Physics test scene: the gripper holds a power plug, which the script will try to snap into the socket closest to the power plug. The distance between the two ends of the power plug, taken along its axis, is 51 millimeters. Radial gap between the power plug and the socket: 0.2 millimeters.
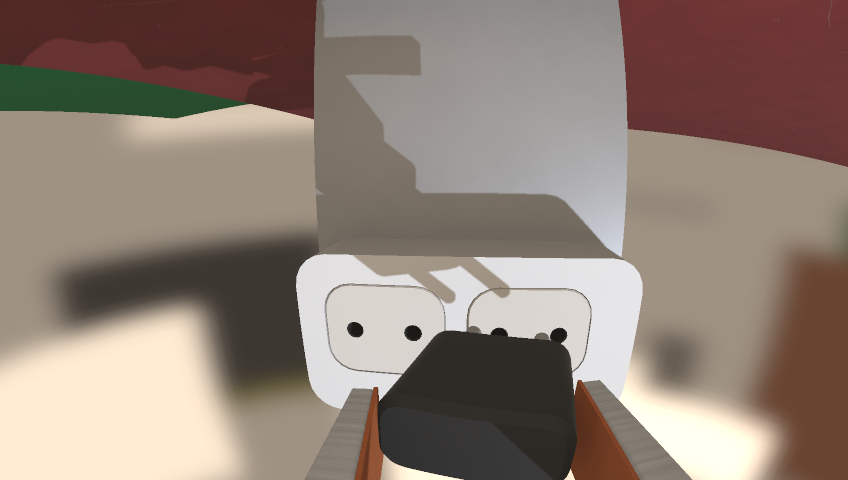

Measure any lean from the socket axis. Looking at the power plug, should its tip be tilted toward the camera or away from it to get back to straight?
toward

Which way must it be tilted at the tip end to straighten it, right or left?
left

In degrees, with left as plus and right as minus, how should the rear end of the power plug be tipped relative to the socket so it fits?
-9°

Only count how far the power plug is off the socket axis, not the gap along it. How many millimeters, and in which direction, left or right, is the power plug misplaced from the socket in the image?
6.1 mm, left

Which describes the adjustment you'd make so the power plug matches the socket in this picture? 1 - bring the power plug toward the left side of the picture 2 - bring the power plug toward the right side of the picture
2

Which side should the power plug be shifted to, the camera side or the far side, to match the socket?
The far side, 7.7 mm.
